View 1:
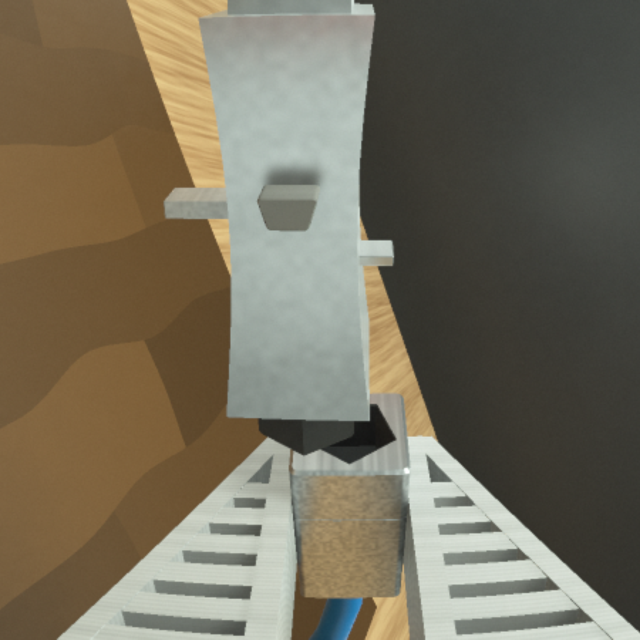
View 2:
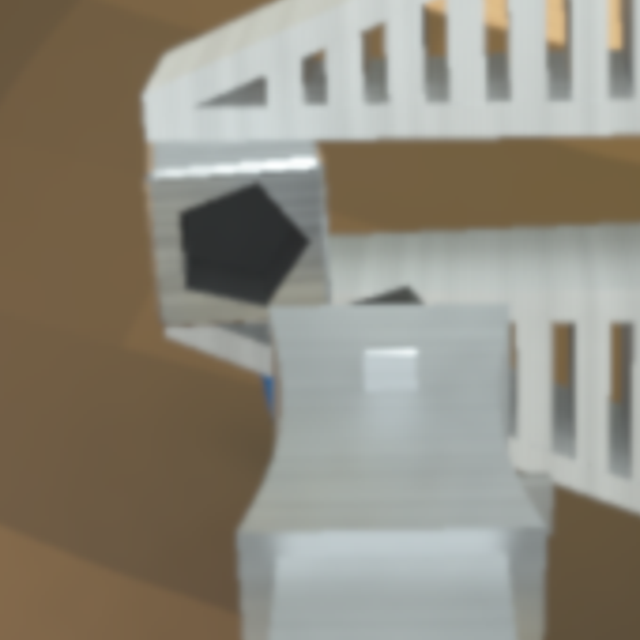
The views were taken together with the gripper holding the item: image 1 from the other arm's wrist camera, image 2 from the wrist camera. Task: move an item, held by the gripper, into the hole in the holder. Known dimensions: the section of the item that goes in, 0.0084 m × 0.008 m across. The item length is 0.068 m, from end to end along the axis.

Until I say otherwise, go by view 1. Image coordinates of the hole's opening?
x=349, y=429

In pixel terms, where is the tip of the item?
x=307, y=426

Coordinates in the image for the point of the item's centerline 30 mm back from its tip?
x=298, y=90

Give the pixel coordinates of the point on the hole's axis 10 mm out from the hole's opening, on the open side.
x=349, y=358

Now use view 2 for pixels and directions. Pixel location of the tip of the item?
x=390, y=337

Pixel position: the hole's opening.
x=239, y=247

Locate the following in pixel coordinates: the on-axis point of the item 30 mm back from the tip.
x=392, y=559

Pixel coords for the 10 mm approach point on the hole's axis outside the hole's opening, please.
x=244, y=300

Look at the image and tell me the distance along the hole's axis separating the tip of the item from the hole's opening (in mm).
9.8 mm

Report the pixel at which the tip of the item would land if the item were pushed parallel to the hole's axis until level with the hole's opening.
x=376, y=283

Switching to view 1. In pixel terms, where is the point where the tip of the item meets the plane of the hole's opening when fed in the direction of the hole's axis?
x=311, y=497

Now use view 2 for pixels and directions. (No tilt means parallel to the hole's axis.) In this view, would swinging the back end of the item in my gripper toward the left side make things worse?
Yes

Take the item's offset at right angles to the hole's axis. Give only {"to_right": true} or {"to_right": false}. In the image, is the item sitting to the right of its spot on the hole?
{"to_right": true}

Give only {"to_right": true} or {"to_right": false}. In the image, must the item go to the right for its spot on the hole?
{"to_right": false}

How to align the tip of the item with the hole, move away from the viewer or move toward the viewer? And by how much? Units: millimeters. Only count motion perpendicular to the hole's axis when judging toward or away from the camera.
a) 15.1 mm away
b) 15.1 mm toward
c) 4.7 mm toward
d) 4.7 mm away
c

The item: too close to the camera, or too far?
Too far

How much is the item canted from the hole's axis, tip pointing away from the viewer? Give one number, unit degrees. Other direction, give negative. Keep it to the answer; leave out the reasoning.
+1

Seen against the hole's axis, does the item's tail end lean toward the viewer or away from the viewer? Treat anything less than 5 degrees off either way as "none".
none

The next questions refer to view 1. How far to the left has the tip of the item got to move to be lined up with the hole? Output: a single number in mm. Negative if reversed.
-4.2

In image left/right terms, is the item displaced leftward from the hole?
Yes
